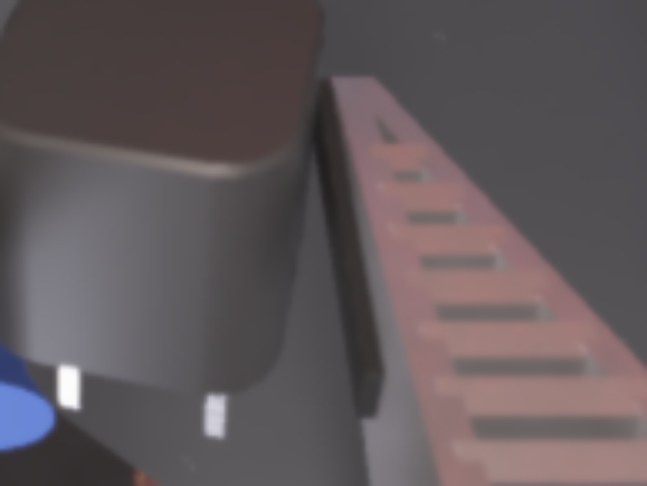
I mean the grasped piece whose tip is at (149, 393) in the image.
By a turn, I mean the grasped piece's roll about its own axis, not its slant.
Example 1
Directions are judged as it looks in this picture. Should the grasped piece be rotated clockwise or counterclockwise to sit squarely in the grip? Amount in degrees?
13.8 deg counterclockwise
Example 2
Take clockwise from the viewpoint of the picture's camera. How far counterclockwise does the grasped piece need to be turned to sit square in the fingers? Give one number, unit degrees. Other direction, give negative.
13.8
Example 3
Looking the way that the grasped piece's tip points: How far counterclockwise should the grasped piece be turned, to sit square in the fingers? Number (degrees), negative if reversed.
13.8
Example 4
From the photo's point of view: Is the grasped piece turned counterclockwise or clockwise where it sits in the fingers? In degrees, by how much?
13.8 deg clockwise
